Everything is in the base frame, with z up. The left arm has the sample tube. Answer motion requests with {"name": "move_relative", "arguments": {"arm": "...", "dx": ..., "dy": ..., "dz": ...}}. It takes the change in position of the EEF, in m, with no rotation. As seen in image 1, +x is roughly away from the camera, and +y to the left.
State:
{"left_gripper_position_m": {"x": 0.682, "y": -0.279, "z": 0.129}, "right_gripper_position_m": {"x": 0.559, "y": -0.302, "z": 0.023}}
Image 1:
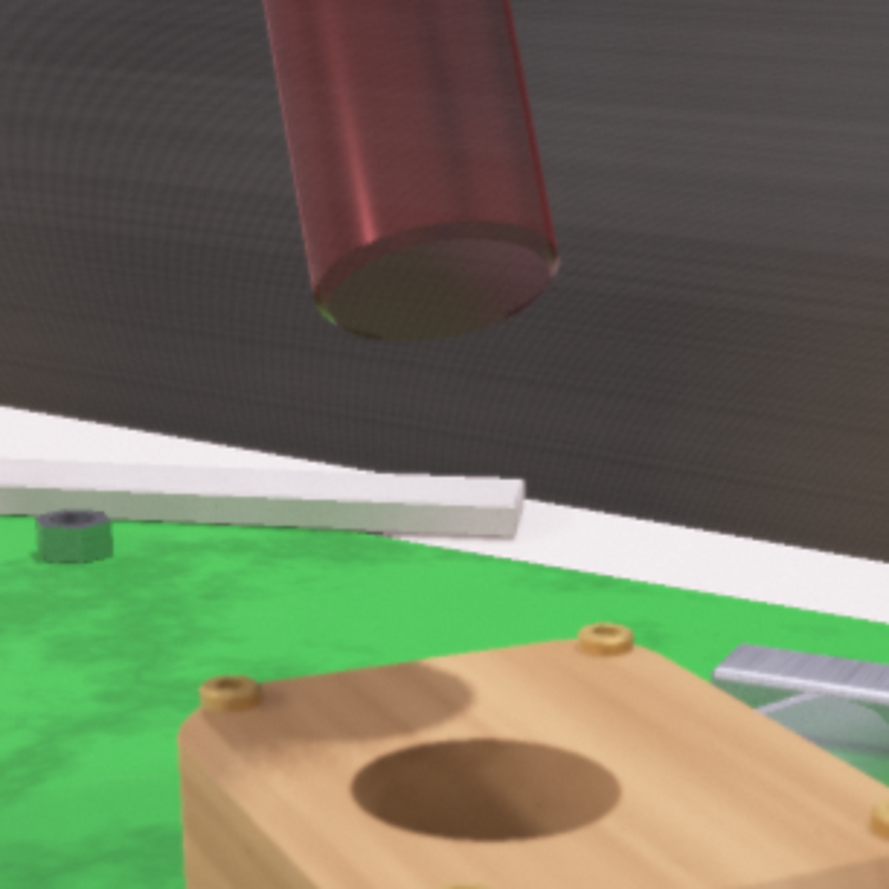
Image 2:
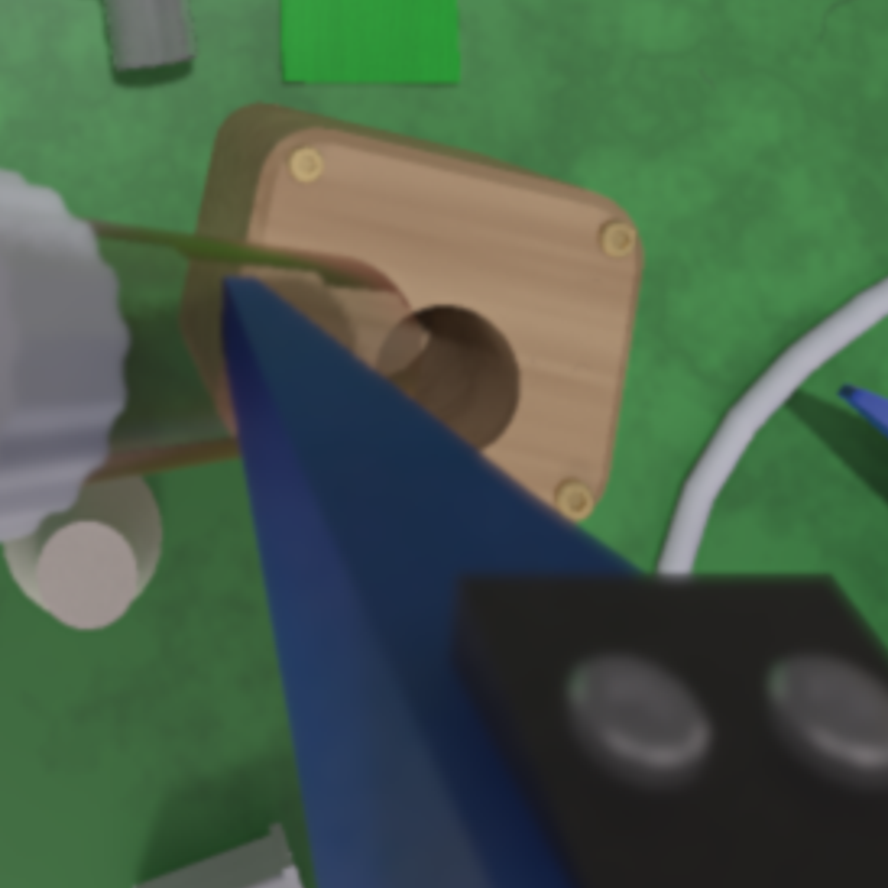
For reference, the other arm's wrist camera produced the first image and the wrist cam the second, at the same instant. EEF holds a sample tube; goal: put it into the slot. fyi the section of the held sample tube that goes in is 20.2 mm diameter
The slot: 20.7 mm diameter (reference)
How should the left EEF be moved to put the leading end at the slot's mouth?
{"name": "move_relative", "arguments": {"arm": "left", "dx": -0.026, "dy": -0.005, "dz": -0.033}}

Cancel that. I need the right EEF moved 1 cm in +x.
{"name": "move_relative", "arguments": {"arm": "right", "dx": 0.010, "dy": 0.000, "dz": 0.000}}
